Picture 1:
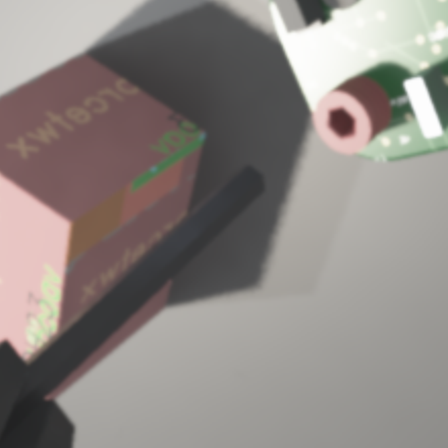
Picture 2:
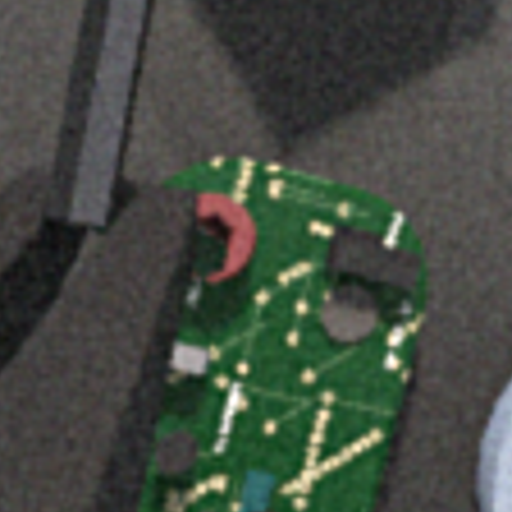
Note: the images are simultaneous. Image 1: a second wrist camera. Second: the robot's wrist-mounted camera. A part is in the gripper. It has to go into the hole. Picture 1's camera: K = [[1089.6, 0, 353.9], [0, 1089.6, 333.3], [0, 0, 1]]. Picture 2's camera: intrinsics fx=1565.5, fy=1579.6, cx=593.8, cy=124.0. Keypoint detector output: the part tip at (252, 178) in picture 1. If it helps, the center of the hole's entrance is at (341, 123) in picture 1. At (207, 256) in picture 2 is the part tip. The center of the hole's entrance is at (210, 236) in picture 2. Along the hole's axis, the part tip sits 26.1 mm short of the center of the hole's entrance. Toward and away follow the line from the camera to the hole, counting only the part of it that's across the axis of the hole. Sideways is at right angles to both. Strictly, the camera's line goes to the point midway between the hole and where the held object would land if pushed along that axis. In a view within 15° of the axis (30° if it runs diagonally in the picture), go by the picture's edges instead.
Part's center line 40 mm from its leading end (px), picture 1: (55, 360)
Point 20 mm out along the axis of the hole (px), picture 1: (268, 180)
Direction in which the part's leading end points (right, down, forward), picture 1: [0.48, -0.59, 0.65]
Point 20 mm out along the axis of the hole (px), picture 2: (196, 223)
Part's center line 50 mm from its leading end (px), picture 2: (104, 199)
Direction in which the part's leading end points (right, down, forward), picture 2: [-0.09, 0.16, 0.98]
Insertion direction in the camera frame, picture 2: [-0.16, 0.14, 0.98]
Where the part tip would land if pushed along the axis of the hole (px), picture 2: (224, 268)
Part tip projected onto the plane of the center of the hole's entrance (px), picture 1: (351, 102)

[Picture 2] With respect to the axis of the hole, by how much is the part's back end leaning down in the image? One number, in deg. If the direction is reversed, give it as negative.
-1

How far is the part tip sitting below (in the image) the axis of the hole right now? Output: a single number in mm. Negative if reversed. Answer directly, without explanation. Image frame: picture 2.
3.8

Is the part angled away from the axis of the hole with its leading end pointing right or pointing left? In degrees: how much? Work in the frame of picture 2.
Right, 4°

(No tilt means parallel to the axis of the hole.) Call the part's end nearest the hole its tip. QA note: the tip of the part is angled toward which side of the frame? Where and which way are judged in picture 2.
Right

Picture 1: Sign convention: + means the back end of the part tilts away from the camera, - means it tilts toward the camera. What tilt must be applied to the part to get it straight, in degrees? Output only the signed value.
-2

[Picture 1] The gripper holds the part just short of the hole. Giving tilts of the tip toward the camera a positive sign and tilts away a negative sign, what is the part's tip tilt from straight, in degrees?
+2°
